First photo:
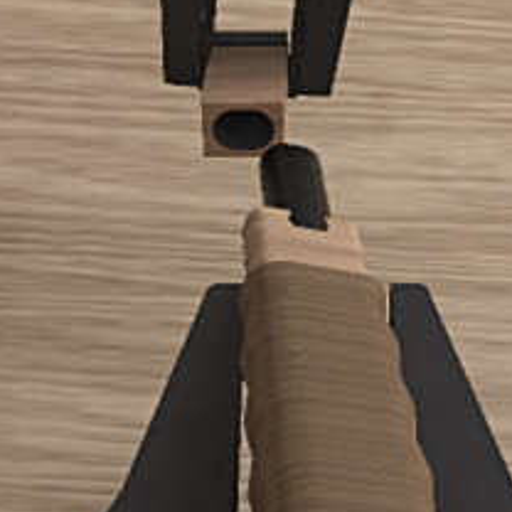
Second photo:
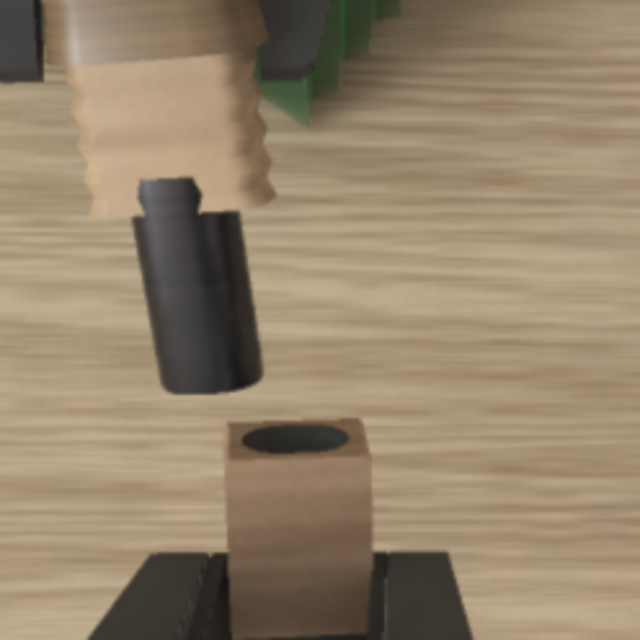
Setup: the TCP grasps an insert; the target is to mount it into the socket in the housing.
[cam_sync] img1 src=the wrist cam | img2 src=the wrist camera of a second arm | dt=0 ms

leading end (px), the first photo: (289, 163)
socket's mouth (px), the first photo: (243, 129)
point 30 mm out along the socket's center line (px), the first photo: (229, 264)
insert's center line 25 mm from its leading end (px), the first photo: (308, 281)
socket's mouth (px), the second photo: (295, 438)
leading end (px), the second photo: (213, 382)
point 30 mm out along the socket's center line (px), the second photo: (285, 95)
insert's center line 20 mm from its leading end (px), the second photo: (176, 157)
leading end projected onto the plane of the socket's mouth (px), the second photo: (215, 430)
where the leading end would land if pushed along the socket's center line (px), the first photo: (290, 145)

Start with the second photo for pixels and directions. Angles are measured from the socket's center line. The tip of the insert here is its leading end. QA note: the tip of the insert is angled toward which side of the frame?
Right

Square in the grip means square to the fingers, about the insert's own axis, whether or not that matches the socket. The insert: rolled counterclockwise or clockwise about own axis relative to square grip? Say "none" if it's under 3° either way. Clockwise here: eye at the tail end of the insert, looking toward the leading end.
clockwise

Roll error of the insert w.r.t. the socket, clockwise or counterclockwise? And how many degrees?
clockwise, 17°

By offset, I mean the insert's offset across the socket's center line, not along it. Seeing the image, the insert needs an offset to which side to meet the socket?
The right

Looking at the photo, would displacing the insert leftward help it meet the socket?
No

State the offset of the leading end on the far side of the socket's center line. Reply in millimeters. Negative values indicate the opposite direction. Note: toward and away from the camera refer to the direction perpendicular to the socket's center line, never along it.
2.7

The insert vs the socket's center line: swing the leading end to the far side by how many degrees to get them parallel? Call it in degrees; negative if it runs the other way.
1

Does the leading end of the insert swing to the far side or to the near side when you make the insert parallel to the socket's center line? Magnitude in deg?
far side, 1°
